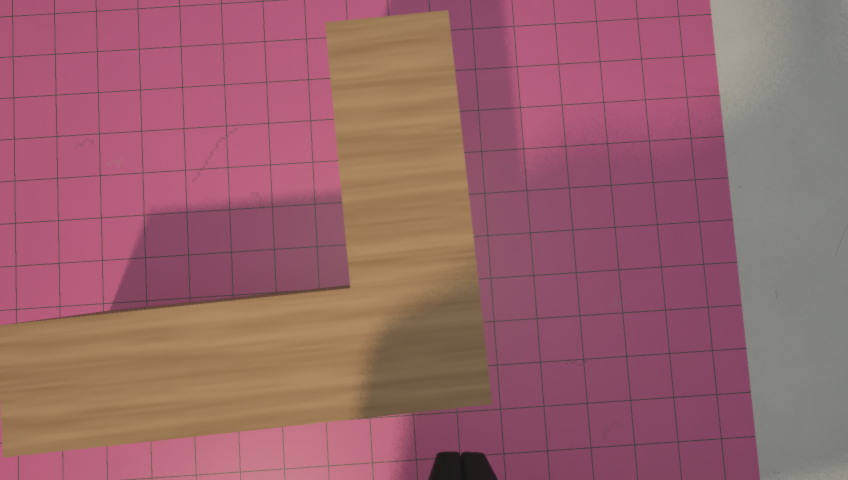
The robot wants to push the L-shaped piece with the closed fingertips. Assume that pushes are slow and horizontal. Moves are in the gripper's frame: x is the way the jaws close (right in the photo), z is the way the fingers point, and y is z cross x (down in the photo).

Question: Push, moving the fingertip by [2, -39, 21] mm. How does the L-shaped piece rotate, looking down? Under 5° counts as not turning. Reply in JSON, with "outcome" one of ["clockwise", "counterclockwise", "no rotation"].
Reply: {"outcome": "counterclockwise"}

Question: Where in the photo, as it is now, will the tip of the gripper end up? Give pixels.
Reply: [471, 276]

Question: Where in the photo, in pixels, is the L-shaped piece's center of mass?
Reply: [320, 281]

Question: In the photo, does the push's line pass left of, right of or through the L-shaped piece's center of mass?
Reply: Right of it
